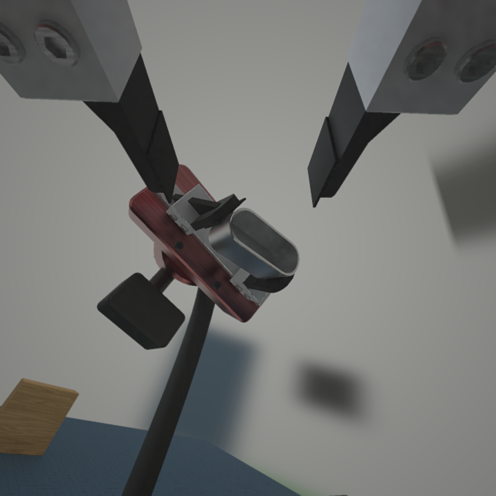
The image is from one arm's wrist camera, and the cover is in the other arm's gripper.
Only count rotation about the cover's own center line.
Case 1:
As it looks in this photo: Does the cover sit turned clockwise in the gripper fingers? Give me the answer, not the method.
No
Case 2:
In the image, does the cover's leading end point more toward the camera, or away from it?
Toward
